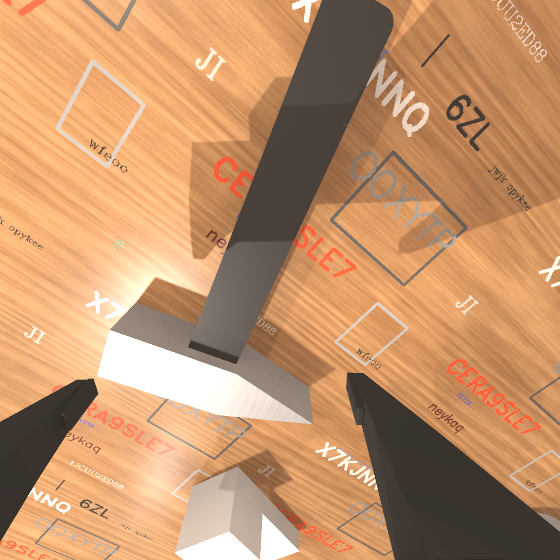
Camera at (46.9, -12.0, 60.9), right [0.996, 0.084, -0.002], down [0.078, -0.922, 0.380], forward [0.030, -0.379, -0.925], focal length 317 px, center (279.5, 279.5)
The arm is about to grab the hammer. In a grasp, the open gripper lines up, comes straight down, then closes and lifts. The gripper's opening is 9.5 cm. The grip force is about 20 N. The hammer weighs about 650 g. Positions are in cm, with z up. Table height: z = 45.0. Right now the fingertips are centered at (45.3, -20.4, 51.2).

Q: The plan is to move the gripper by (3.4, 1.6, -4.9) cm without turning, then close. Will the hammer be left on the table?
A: Yes
